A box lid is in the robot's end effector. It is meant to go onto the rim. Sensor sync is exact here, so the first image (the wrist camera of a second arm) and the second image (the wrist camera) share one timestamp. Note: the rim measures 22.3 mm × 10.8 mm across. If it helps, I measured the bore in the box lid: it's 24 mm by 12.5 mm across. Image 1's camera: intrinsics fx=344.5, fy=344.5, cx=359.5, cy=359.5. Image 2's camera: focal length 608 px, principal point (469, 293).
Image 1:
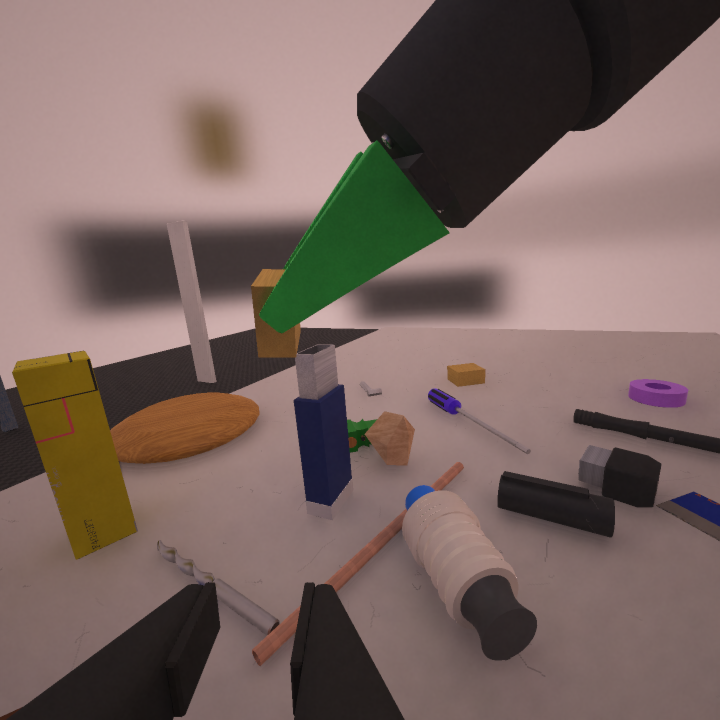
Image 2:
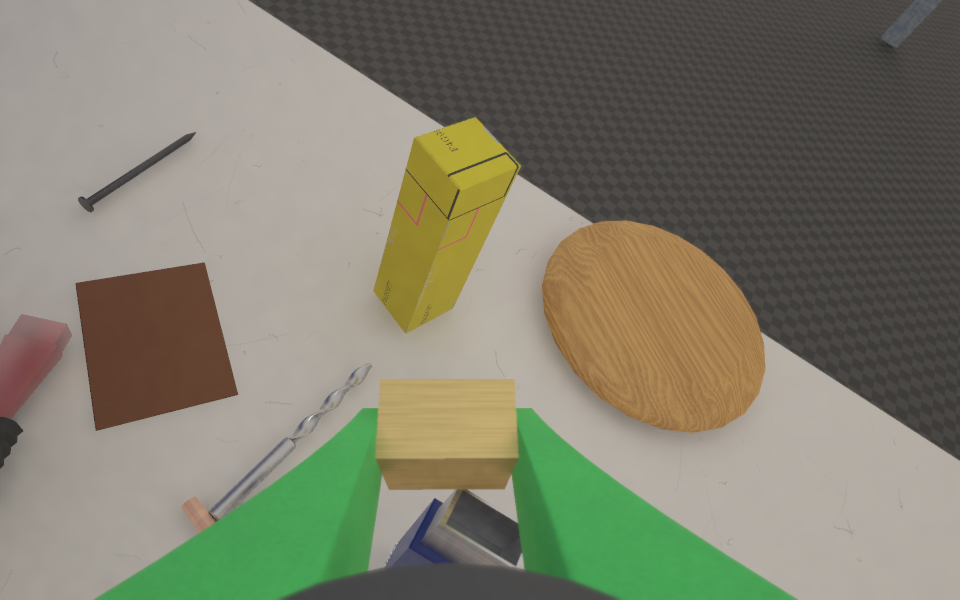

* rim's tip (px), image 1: (315, 349)
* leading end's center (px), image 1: (281, 344)
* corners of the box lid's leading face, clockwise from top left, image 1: (268, 332), (300, 332), (296, 358), (258, 357)
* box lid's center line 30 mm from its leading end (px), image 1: (276, 281)
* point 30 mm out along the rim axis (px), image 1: (309, 289)
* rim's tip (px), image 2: (488, 527)
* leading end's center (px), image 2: (447, 455)
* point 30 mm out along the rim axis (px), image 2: (532, 492)
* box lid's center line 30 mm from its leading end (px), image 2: (447, 419)
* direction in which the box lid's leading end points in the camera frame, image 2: [-0.03, 0.48, 0.88]
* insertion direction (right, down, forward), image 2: [-0.27, 0.54, 0.79]
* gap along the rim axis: 0.65 cm
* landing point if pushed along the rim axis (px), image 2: (441, 464)
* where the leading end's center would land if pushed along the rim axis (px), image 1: (282, 357)
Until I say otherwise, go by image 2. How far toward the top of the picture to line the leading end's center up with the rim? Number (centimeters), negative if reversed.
-1.46
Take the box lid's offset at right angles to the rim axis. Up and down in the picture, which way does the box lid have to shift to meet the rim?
Down
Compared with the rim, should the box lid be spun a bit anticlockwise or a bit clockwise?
clockwise
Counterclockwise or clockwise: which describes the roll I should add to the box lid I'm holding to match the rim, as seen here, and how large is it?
Clockwise, 28°.
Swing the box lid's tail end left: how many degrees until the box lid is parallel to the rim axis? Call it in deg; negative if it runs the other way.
-14
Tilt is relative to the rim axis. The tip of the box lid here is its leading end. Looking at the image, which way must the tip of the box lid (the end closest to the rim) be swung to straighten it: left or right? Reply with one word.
left
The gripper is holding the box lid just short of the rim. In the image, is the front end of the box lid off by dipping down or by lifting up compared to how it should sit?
up
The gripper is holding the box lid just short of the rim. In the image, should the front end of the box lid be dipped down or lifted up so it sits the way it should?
down
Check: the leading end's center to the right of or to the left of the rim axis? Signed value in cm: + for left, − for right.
1.25
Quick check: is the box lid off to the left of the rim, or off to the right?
It's off to the left.
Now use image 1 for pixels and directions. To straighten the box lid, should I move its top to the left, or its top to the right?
Top to the left
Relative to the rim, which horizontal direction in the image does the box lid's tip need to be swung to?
Right
